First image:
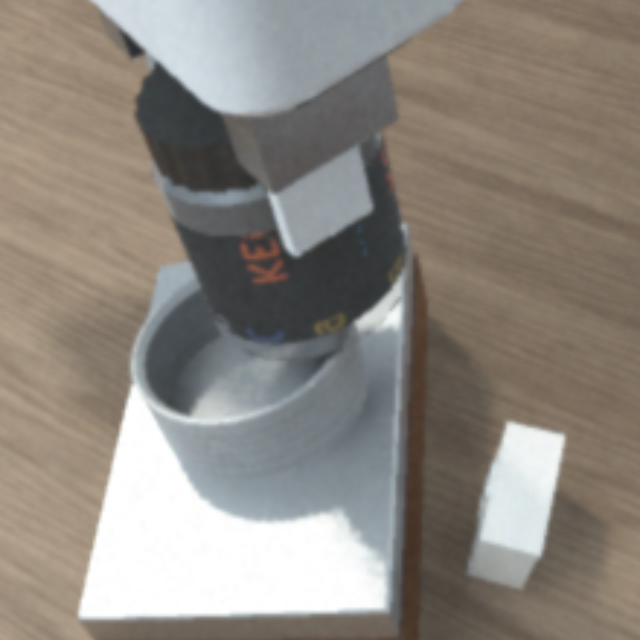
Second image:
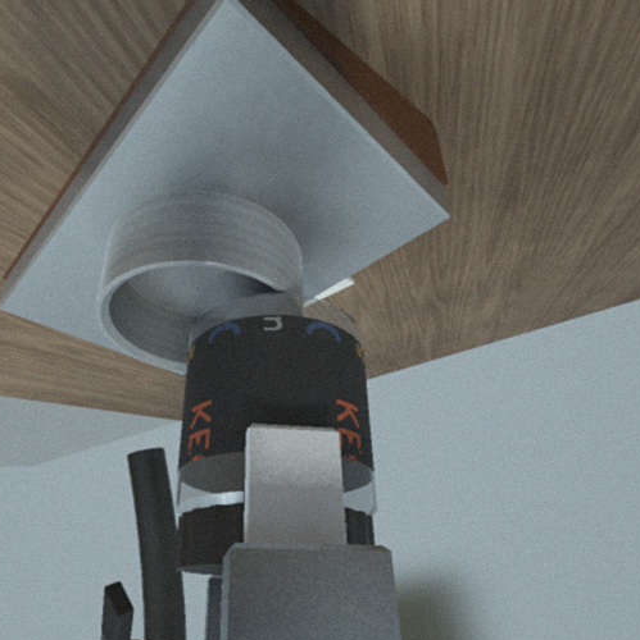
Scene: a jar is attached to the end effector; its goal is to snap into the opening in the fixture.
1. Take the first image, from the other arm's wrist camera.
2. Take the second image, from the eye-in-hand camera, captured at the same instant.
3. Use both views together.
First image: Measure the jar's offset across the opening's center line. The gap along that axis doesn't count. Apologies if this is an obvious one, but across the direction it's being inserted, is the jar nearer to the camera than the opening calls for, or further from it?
further
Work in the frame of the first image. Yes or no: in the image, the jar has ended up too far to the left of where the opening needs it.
No
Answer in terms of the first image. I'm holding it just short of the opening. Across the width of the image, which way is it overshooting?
To the right.
